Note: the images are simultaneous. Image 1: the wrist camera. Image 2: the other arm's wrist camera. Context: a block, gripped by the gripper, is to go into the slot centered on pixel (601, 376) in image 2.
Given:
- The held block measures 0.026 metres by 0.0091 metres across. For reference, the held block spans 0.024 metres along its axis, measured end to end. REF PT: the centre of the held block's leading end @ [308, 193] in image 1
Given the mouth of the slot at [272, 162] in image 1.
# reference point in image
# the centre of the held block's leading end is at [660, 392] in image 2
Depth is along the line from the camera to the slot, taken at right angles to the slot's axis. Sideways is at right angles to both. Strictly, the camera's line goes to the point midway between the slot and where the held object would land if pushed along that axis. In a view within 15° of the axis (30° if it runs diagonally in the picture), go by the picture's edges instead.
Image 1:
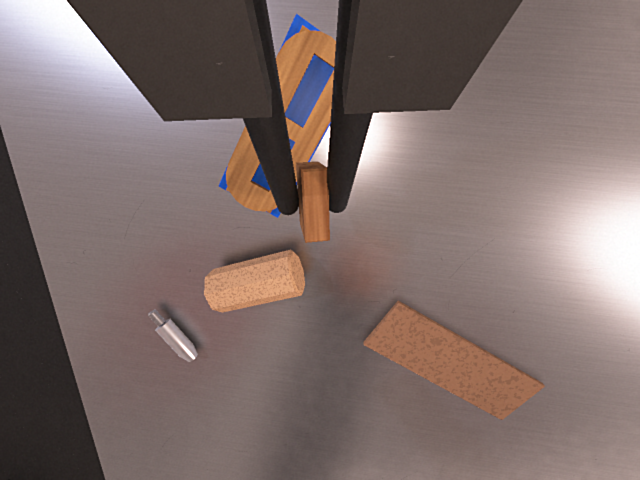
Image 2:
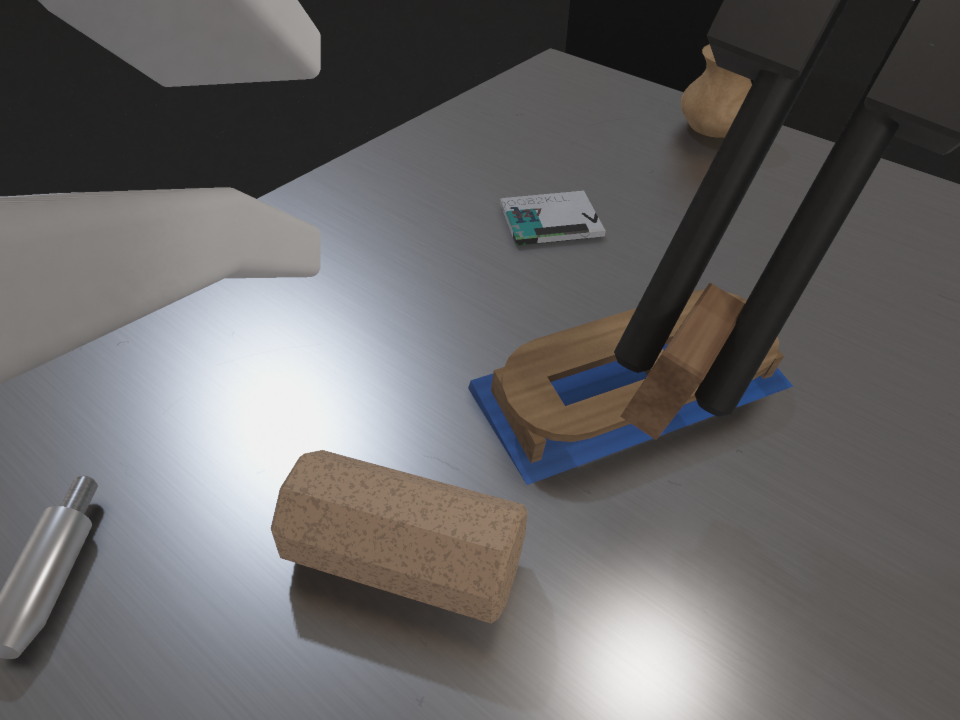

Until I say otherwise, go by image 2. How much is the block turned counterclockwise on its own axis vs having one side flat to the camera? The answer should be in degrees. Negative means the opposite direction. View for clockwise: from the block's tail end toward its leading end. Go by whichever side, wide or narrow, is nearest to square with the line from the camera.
2.4
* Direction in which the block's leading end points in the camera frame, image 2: [-0.21, 0.59, 0.78]
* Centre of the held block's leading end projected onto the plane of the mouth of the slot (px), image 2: [641, 435]
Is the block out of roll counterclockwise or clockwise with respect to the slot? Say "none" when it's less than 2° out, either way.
Counterclockwise
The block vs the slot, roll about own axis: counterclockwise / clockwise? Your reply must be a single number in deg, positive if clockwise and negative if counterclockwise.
-32.7
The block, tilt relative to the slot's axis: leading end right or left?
Left
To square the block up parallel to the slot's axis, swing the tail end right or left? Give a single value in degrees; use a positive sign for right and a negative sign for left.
-8.0
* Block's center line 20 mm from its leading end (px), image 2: [699, 338]
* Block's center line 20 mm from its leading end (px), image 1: [314, 204]
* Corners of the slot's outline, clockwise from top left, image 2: [547, 376], [635, 348], [655, 375], [565, 406]
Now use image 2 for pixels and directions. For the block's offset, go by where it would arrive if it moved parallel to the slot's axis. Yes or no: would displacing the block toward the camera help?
No
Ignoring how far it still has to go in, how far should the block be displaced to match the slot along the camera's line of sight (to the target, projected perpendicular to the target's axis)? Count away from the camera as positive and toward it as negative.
+13.1 mm
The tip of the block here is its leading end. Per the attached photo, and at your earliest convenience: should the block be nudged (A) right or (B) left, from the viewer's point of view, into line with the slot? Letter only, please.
B
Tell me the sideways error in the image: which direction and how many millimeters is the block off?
Right, 14.5 mm
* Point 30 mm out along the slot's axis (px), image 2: [627, 296]
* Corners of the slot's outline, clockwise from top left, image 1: [275, 130], [295, 142], [268, 192], [250, 181]
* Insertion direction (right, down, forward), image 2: [-0.07, 0.62, 0.78]
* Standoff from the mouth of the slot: 17.9 mm
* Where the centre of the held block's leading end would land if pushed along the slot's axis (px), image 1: [308, 183]
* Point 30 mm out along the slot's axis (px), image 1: [262, 176]
